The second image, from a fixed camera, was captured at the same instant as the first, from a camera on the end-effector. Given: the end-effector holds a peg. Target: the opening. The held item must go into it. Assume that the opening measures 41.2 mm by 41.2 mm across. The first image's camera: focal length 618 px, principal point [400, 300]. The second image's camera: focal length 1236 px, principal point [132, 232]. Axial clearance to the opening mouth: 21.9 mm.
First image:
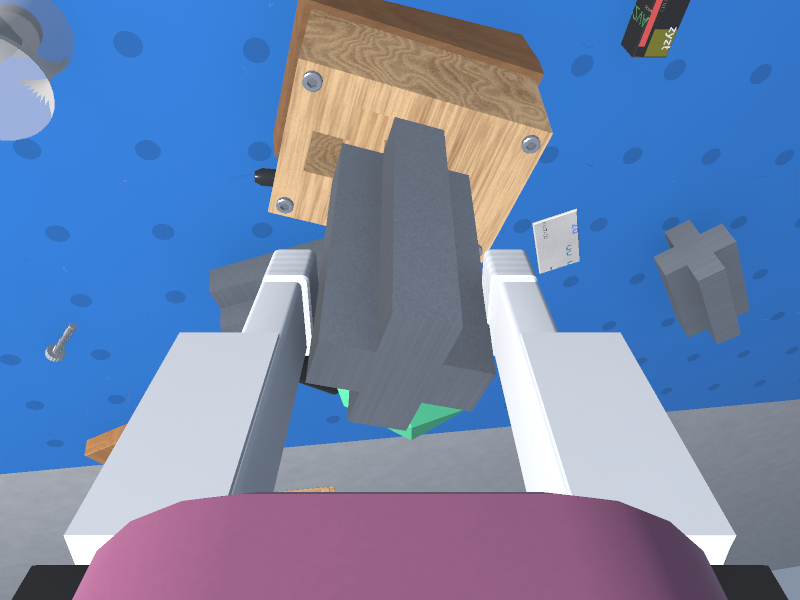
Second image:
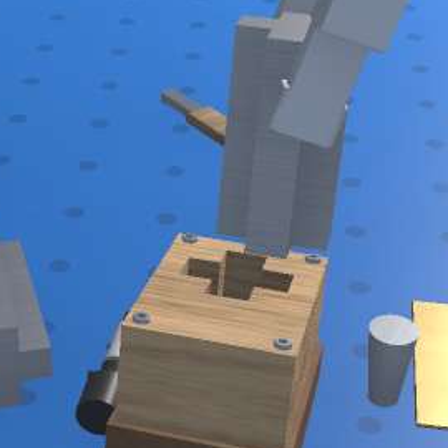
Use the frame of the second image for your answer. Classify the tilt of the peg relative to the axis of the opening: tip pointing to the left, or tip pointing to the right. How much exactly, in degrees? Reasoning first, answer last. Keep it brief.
Tip at [273, 234]
50 mm back along its center line: [288, 102]
If it were straight, that would be at [288, 102]
The difference has a component of 0.0 px to the right
At about 2.91 px/mm, that's 0.0 / 2.91 = 0.0 mm
Its back end leans asin(0.0 / 50) = 0° that way
Answer: 0°
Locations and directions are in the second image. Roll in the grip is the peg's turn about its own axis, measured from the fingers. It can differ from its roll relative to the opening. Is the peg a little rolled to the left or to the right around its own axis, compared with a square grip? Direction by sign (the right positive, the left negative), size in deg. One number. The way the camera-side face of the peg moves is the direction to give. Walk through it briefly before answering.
Across its tip, its midline runs from [219, 226] to [328, 243]
Square in the fingers, that would run from [219, 232] to [327, 236]
So it's rolled about 17° to the left
Answer: -17
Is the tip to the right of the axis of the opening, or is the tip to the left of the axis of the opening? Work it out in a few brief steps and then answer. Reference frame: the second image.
Tip at [273, 234], opening at [237, 274]
Gap along the axis ≈ 21.9 mm
Pushed straight in, it lands at [267, 289]
Its miss has a component of 31.7 px to the right
Scale that way ≈ 2.69 px/mm
Offset = 31.7 / 2.69 = 11.8 mm
Answer: Right
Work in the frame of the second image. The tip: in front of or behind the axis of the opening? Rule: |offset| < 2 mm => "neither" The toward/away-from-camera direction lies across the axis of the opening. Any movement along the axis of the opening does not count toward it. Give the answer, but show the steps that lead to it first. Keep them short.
The second image: tip at [273, 234], opening at [237, 274]
The first image: tip at [400, 179], opening at [366, 166]
Let g be the gap along the axis, d the offset away from the second image's camera, and s the offset to the right in the second image
s ≈ 11.8 mm
In the second image it looks 15.8 mm out along the axis: 0.91 g + 0.42 d - 0.01 s = 15.8
In the first image it looks 10.5 mm across the axis (right is positive): -1.0 d + 0.07 s = 10.5
Solving: g = 22.0 mm, d = -9.7 mm
Answer: In front
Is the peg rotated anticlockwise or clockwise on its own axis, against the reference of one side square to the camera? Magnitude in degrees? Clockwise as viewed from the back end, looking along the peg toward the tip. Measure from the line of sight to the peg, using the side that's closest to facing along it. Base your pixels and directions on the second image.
Clockwise, 6°
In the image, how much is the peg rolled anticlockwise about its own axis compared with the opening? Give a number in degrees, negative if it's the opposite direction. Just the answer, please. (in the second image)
1
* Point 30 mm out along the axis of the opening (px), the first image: [363, 221]
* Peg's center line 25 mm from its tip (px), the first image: [400, 230]
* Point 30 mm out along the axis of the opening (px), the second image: [244, 200]
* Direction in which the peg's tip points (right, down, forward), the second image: [-0.06, 0.92, 0.40]
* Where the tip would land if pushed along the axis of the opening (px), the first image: [400, 141]
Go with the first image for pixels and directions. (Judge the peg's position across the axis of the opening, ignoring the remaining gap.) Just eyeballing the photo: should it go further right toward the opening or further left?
It should go further left.
